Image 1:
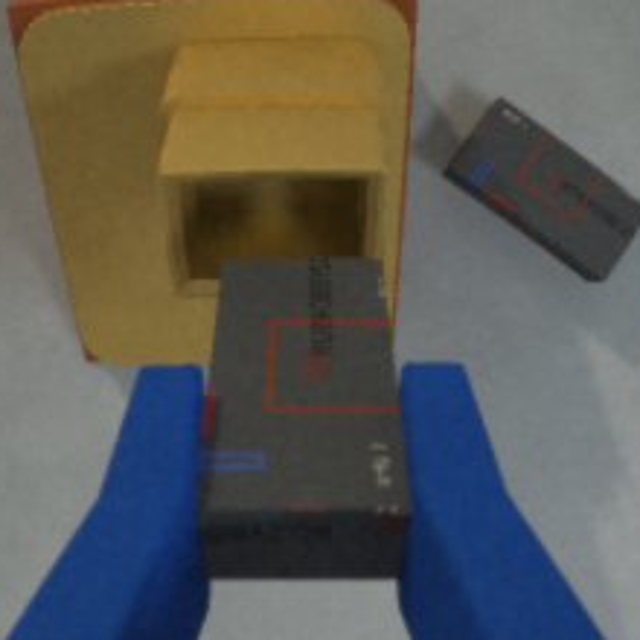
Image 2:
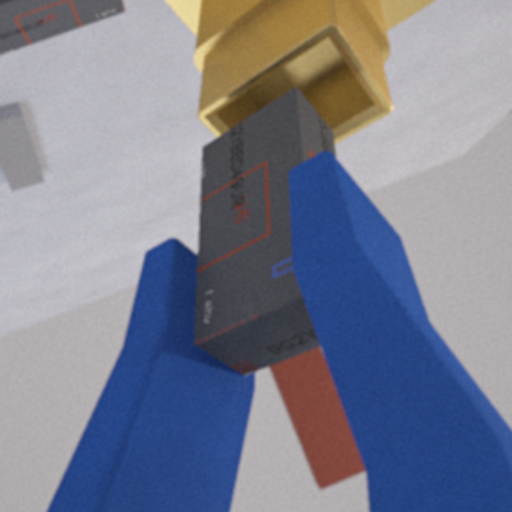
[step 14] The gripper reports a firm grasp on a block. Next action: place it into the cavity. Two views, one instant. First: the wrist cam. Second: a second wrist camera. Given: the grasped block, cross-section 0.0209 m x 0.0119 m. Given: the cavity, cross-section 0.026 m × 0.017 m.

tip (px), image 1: [302, 293]
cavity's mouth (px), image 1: [274, 236]
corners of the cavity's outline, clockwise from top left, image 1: [176, 188], [368, 184], [364, 283], [188, 286]
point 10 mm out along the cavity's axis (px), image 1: [272, 278]
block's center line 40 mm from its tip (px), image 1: [302, 520]
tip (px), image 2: [266, 138]
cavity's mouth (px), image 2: [294, 113]
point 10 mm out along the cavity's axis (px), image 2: [296, 146]
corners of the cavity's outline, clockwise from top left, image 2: [214, 117], [328, 41], [376, 109], [266, 172]
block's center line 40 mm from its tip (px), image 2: [275, 318]
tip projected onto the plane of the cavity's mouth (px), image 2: [266, 110]
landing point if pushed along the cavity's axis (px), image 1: [301, 257]
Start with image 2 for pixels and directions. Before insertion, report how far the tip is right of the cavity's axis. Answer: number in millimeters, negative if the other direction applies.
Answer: -5.3
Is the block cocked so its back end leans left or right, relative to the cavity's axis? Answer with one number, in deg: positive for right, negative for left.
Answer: +2
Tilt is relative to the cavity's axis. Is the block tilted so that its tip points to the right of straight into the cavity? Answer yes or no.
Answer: no
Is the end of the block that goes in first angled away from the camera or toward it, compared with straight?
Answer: toward
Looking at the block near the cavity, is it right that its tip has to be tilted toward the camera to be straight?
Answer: No
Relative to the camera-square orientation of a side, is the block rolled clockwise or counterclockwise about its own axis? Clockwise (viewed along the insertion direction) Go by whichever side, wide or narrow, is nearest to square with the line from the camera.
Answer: counterclockwise
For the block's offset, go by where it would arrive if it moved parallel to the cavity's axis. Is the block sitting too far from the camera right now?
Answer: No
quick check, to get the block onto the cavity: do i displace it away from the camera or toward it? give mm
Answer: away from the camera, 1.0 mm
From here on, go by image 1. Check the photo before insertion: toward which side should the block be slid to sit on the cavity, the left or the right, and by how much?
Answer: The left, 4.0 mm
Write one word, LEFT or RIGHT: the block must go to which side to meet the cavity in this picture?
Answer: LEFT
